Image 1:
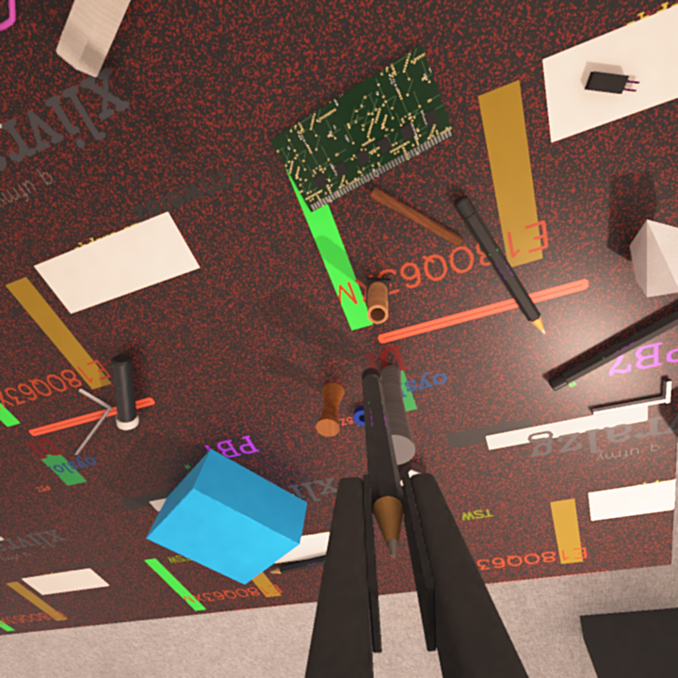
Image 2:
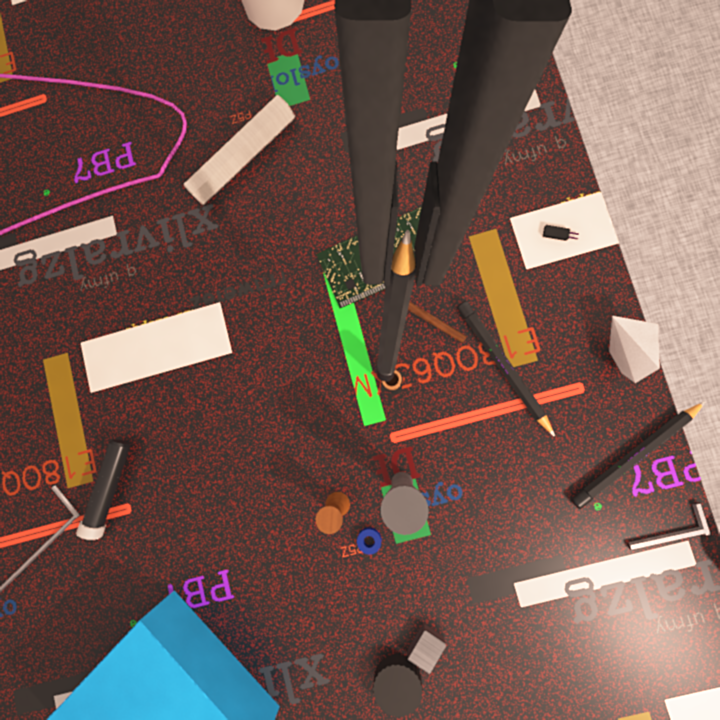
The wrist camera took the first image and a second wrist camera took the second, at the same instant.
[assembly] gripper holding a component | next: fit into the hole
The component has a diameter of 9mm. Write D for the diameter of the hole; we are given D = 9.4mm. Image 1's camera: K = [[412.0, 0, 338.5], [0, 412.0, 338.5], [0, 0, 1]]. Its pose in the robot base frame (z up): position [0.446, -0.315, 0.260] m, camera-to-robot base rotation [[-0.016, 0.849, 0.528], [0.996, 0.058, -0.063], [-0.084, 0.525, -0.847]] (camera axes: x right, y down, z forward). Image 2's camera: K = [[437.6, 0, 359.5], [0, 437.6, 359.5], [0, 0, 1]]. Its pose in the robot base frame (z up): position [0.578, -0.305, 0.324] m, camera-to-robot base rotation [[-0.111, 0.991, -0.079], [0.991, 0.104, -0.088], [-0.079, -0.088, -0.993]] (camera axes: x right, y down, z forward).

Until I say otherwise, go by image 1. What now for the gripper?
Swing the component's rear end 3.3° left and 16.9° to the far side, pivoting on its leading end. Move the component 0.003 m right. Then slide it straight in.
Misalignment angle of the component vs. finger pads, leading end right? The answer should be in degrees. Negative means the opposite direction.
0.0
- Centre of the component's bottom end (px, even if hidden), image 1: (370, 375)
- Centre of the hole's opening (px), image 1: (377, 314)
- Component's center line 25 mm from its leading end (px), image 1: (373, 396)
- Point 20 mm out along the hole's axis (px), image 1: (377, 331)
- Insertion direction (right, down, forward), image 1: [0.08, -0.53, 0.85]
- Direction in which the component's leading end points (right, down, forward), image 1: [0.03, -0.25, 0.97]
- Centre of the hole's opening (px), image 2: (391, 379)
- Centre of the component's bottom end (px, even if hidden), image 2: (385, 374)
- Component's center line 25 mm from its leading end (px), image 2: (388, 355)
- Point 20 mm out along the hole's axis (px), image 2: (391, 377)
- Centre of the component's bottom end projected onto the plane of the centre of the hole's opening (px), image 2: (387, 379)
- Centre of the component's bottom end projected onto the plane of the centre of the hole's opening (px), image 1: (372, 314)
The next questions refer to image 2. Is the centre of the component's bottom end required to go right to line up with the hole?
Yes
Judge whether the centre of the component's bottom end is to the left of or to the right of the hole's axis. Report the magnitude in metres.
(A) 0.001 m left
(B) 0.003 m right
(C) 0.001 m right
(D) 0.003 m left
D
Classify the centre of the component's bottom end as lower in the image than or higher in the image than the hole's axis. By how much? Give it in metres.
0.000 m
